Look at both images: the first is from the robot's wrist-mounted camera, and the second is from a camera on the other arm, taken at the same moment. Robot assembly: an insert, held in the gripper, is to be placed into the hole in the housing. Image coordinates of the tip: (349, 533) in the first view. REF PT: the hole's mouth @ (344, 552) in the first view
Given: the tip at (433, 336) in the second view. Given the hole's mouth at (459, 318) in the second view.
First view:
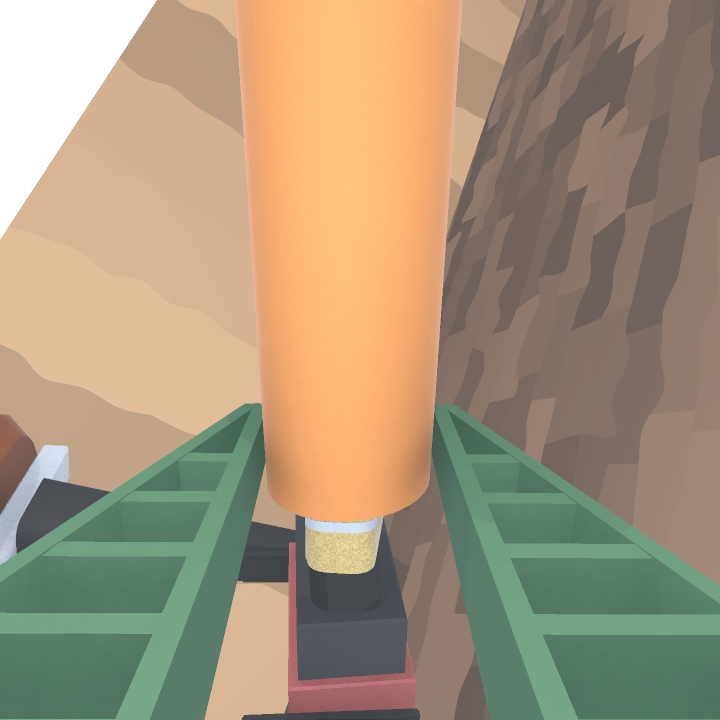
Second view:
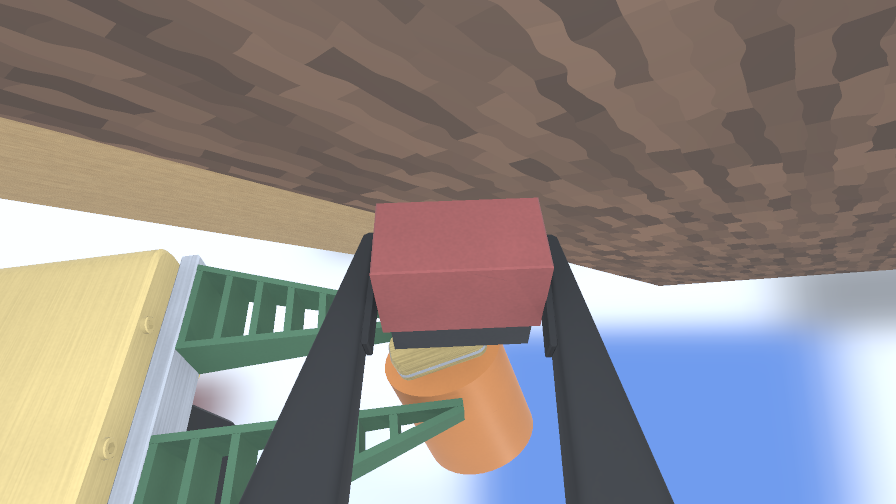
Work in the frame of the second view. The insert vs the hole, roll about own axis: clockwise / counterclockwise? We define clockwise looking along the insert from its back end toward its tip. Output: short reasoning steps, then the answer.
Across its tip, its midline runs from (390, 351) to (476, 321)
Matched to the hole, that would run from (389, 343) to (478, 330)
So it's rolled about 12° clockwise
=> Clockwise
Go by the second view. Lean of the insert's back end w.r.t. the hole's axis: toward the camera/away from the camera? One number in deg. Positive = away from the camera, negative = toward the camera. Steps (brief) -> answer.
Tip at (433, 336)
50 mm back along its center line: (468, 406)
If it were straight, that would be at (439, 410)
The difference has a component of 1.4 px away from the camera
At about 2.84 px/mm, that's 1.4 / 2.84 = 0.5 mm
Its back end leans asin(0.5 / 50) = 1° that way, so its tip points toward the camera
=> 1
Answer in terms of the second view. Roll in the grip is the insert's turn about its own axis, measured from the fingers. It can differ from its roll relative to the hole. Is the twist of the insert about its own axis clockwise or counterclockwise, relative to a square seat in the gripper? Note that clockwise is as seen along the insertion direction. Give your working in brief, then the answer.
Across its tip, its midline runs from (390, 351) to (476, 321)
Square in the fingers, that would run from (389, 346) to (477, 326)
So it's rolled about 7° clockwise
=> Clockwise
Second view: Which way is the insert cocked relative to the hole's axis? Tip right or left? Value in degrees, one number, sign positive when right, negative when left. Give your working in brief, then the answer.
Tip at (433, 336)
50 mm back along its center line: (468, 406)
If it were straight, that would be at (439, 410)
The difference has a component of 28.9 px right
At about 2.9 px/mm, that's 28.9 / 2.9 = 10.0 mm
Its back end leans asin(10.0 / 50) = 12° that way, so its tip points left
=> -12
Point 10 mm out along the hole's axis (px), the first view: (344, 502)
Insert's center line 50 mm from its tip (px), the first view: (350, 198)
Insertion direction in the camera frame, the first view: [-0.01, 0.93, 0.38]
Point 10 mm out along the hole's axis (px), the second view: (459, 338)
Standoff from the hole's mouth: 9.0 mm
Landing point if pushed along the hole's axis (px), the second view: (432, 318)
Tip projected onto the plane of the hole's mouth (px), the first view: (349, 580)
